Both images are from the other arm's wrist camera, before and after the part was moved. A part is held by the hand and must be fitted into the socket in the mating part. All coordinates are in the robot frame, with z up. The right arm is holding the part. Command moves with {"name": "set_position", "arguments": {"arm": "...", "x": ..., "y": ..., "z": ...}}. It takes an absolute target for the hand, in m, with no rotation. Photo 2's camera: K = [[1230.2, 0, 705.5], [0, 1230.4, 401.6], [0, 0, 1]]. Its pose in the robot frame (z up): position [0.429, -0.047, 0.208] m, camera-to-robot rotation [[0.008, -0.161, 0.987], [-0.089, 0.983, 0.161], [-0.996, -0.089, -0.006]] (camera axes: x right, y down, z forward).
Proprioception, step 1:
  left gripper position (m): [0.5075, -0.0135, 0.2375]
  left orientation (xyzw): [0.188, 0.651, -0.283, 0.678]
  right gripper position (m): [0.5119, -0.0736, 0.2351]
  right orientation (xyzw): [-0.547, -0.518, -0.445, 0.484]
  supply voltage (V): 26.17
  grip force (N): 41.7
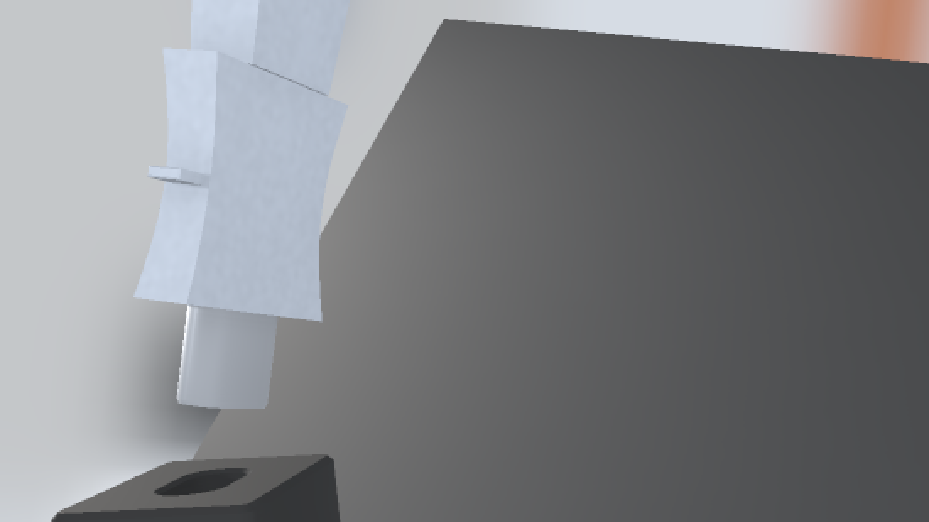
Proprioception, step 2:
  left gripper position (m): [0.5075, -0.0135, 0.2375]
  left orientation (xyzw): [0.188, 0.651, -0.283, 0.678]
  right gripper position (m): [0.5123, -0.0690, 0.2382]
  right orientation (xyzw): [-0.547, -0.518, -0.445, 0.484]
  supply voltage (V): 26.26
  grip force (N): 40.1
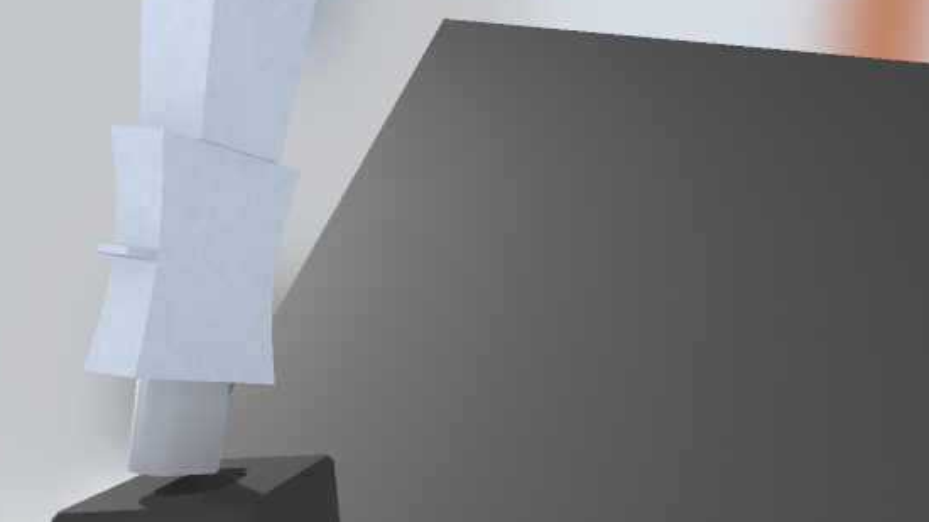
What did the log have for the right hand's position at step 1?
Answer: [0.5119, -0.0736, 0.2351]
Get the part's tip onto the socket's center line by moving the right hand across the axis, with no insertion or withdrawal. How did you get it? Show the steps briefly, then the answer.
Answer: Now at [0.5123, -0.0690, 0.2382]
Move by [0.0002, -0.0002, -0.0017]
x: 0.5123 + 0.0002 = 0.5125
y: -0.0690 - 0.0002 = -0.0692
z: 0.2382 - 0.0017 = 0.2365
Answer: {"name": "set_position", "arguments": {"arm": "right", "x": 0.5125, "y": -0.0692, "z": 0.2365}}
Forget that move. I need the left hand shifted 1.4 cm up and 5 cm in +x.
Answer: {"name": "set_position", "arguments": {"arm": "left", "x": 0.5575, "y": -0.0135, "z": 0.2515}}
